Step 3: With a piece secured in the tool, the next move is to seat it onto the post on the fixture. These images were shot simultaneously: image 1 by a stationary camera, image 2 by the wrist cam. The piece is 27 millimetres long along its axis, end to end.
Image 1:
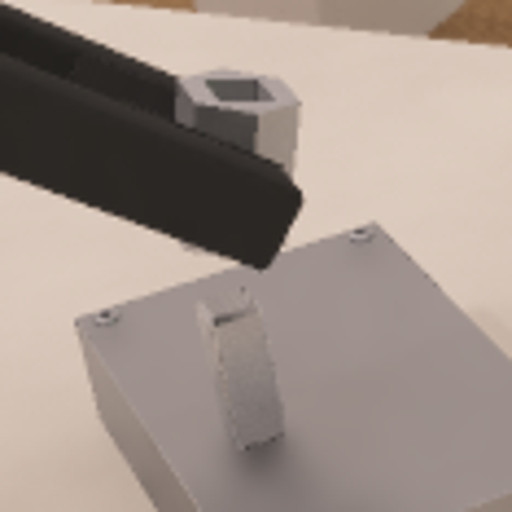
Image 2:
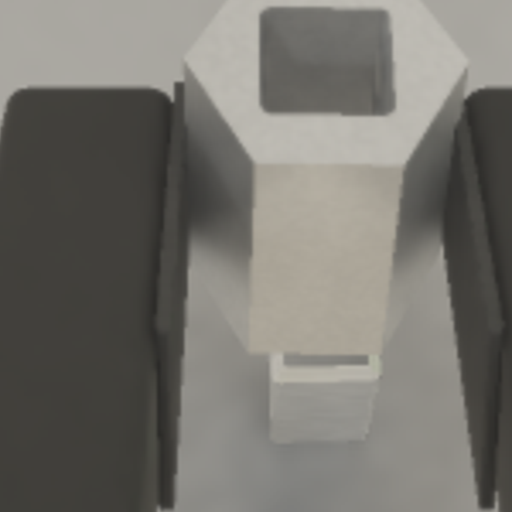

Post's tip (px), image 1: (227, 302)
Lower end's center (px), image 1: (226, 236)
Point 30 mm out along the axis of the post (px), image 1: (193, 149)
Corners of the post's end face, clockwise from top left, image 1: (198, 300), (240, 286), (255, 304), (213, 319)
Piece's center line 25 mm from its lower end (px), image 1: (238, 101)
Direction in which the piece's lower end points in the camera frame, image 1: [-0.17, 0.89, 0.43]
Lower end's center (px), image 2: (312, 256)
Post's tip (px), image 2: (324, 324)
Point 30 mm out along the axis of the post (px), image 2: (334, 221)
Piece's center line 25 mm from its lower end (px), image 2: (325, 76)
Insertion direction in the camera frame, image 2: [0.00, 0.48, 0.88]
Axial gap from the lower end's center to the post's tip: 12 mm
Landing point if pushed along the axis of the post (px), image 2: (309, 294)
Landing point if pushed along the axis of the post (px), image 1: (239, 295)

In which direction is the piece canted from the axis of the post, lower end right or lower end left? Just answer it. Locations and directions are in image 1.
Left

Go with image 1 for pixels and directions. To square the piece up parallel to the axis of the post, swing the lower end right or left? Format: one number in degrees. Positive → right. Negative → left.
15

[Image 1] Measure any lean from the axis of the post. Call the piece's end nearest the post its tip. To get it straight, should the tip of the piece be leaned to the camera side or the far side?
Lean it 2° to the far side.

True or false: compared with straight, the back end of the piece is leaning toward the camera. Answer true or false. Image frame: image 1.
false

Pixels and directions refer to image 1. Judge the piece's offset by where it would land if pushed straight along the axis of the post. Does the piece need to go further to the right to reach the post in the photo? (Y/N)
N

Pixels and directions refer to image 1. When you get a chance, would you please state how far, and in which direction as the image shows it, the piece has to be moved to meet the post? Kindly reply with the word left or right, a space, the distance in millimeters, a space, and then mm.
left 2 mm

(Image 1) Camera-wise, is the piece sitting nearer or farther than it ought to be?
farther

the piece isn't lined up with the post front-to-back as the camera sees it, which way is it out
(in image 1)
back, away from the camera
